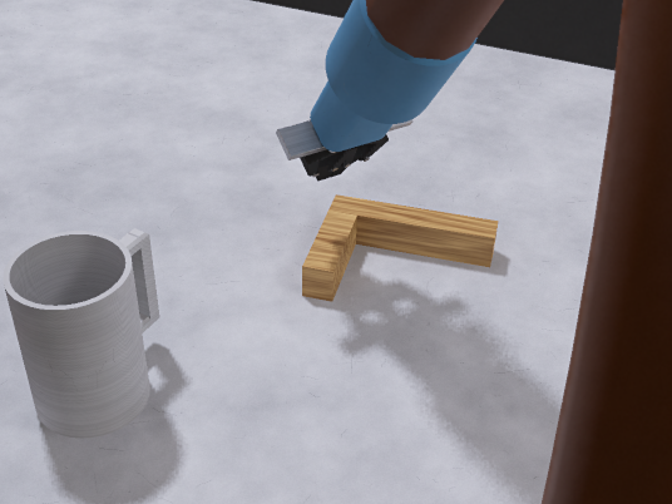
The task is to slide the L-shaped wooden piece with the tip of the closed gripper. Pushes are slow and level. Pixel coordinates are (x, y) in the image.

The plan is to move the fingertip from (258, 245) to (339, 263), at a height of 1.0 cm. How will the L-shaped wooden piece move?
It slides, and turns counterclockwise by about 30° (seen from above).
